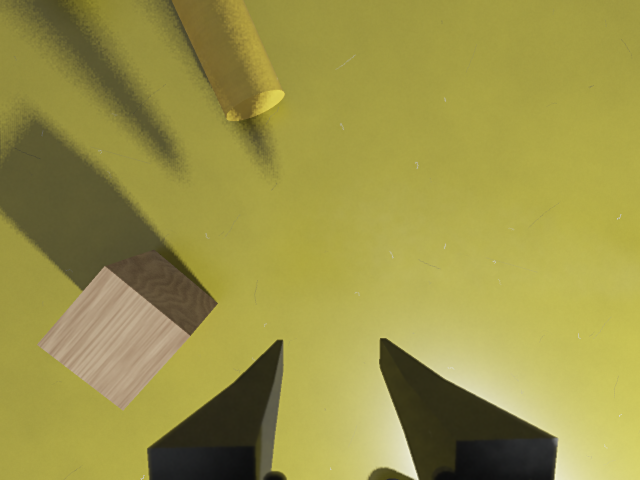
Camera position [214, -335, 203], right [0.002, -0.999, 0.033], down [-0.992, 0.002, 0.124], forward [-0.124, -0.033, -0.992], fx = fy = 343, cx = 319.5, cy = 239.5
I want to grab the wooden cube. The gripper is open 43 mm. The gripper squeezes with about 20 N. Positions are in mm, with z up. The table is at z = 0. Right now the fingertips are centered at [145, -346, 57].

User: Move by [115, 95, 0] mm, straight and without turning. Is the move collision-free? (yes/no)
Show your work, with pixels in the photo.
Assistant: Path of the gripper's tip: [331, 352] to [95, 80]
Height above the table: 57 mm to 57 mm
Nothing is in the way.
Answer: yes
